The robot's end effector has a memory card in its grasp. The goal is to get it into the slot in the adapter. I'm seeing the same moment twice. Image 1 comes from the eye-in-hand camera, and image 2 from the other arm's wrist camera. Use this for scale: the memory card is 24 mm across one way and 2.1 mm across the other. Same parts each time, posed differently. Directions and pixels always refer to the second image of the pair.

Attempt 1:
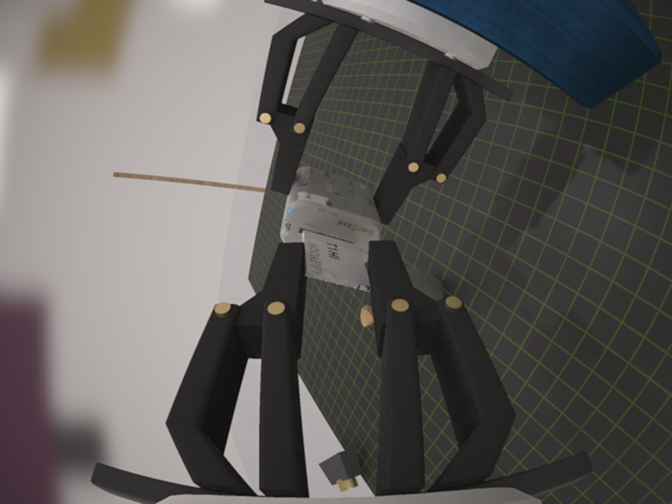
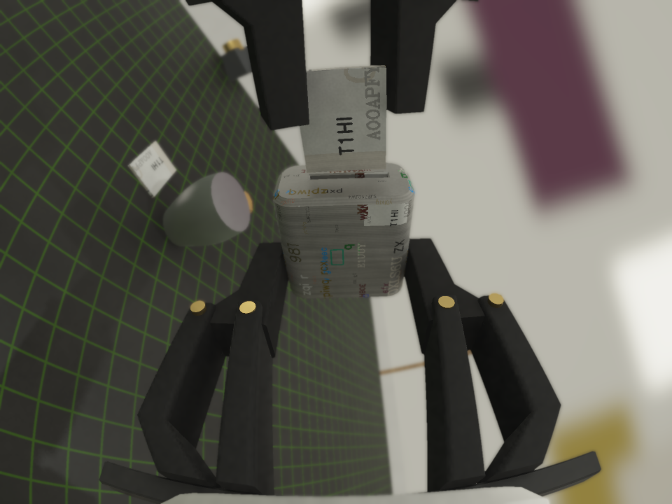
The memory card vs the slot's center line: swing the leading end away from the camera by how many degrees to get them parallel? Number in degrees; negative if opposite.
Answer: -6

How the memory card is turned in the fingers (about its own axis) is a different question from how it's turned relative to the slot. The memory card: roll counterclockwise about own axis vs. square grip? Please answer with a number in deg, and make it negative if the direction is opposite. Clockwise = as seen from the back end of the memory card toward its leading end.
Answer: -22
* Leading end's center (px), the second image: (346, 169)

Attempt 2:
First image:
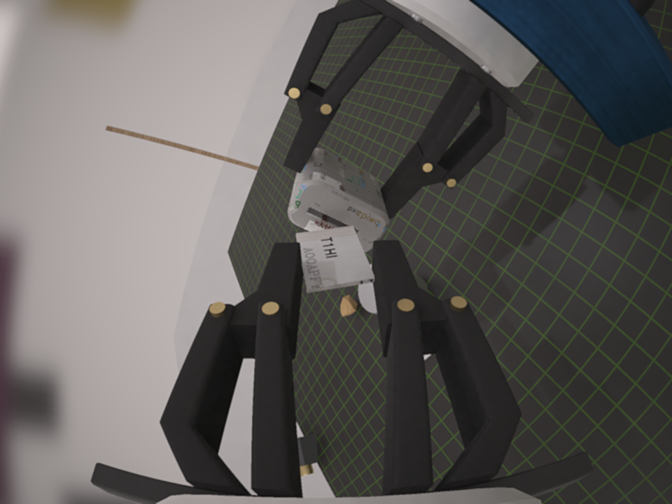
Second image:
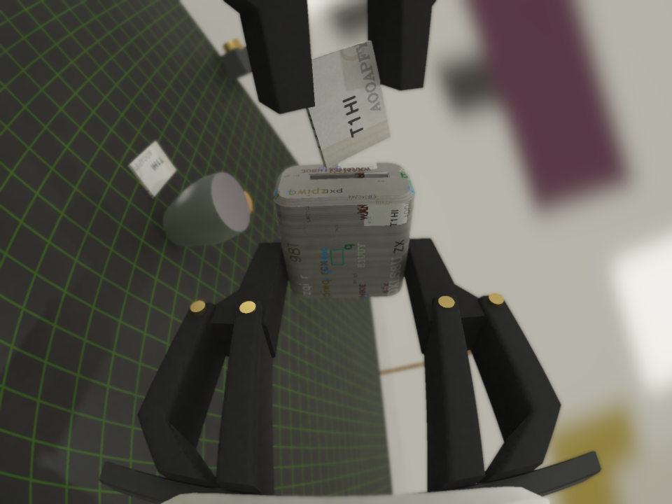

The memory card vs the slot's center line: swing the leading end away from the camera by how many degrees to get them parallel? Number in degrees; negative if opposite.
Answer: -3

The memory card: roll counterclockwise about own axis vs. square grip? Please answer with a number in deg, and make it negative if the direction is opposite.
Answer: 0
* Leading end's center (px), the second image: (358, 151)

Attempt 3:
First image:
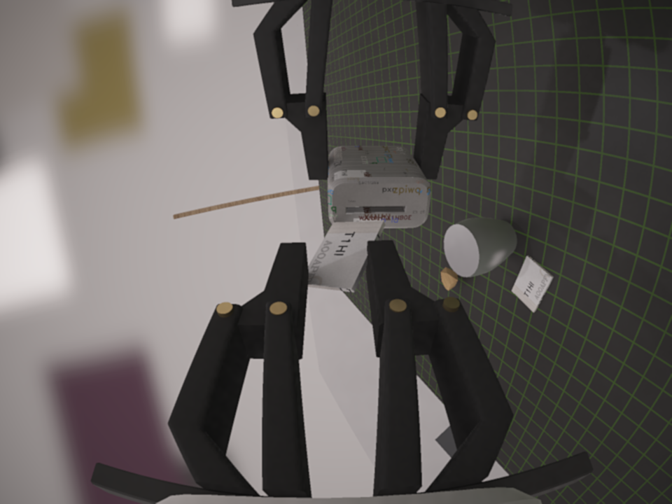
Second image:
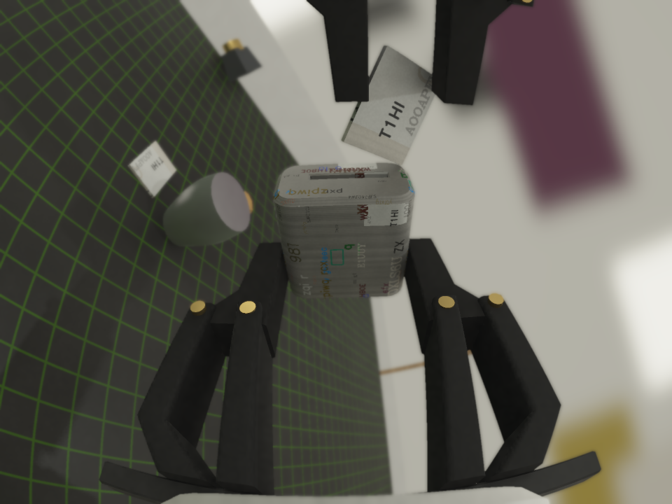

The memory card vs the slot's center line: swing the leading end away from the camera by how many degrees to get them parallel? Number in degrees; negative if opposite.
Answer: 21

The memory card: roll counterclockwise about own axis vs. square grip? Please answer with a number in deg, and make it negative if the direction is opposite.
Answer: 28
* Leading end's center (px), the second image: (373, 153)
